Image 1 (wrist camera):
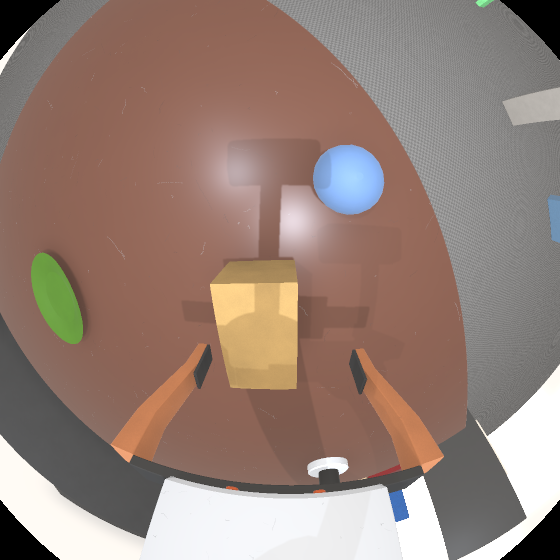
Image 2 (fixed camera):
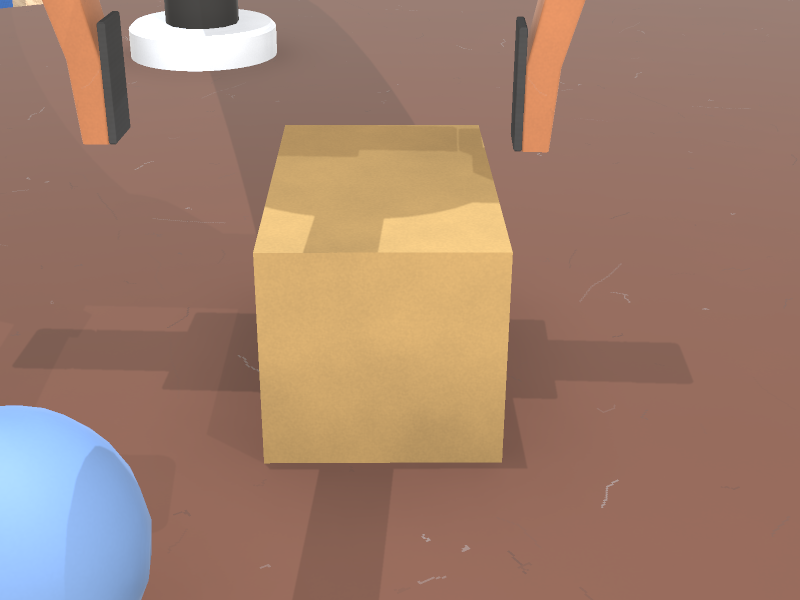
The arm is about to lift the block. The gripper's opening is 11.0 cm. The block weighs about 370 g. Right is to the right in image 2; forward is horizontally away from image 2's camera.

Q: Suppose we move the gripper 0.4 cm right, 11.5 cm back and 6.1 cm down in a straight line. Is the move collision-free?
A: No.
